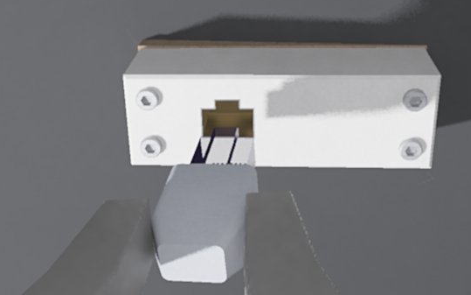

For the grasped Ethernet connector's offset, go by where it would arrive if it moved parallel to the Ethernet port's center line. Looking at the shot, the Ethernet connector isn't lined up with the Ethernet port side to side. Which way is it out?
Right
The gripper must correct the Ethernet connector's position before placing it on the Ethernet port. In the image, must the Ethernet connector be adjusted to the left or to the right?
To the left
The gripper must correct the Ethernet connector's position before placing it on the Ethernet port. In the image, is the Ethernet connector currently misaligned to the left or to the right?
To the right
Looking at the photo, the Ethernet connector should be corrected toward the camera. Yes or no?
No
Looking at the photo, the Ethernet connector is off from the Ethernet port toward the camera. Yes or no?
Yes
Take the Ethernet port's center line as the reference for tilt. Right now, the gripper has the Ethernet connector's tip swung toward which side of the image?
Right
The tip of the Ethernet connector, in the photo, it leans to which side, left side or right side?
right
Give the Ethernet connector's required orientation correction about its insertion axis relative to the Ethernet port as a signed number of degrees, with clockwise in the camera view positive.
3°
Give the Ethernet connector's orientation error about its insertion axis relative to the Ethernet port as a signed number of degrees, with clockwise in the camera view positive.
-3°
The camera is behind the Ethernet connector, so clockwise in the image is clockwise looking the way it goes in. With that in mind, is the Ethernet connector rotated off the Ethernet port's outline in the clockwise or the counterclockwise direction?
It's rotated off in the counterclockwise direction.
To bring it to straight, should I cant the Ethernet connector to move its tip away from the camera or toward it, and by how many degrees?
Tip away from the camera, 6°
